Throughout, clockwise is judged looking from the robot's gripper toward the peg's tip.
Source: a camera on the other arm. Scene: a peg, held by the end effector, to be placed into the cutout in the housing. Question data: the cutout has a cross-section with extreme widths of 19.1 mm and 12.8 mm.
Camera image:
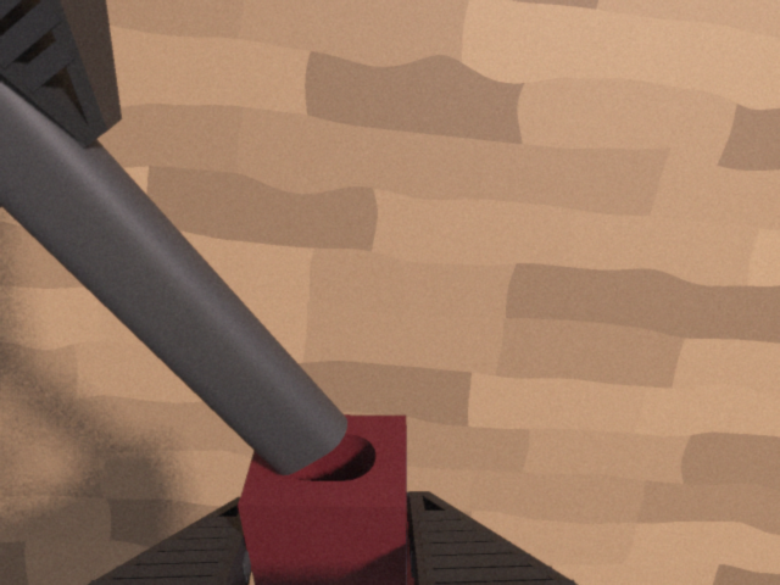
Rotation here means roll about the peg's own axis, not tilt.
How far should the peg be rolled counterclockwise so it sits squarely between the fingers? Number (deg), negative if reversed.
-13

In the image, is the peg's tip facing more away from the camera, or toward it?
away
